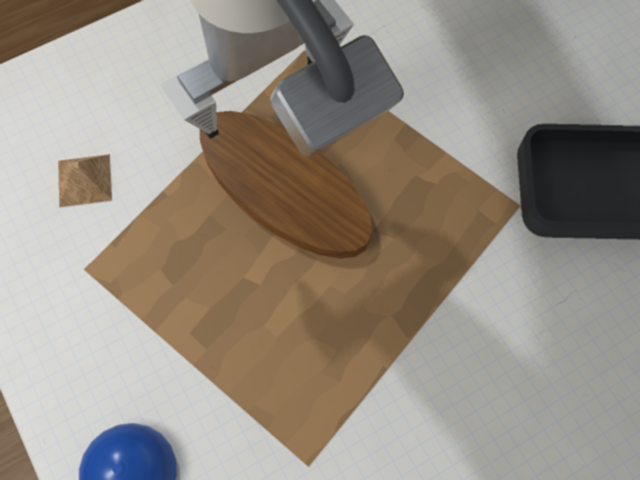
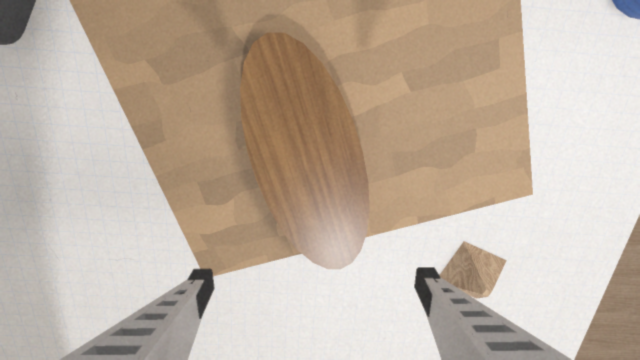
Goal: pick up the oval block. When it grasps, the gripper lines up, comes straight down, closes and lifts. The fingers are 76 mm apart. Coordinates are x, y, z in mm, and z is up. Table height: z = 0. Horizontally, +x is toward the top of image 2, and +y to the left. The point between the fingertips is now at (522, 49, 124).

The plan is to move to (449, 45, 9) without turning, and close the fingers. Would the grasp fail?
Yes.

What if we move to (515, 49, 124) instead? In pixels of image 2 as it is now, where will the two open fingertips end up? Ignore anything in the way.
(215, 295) and (413, 293)

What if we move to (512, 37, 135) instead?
(240, 322) and (452, 320)
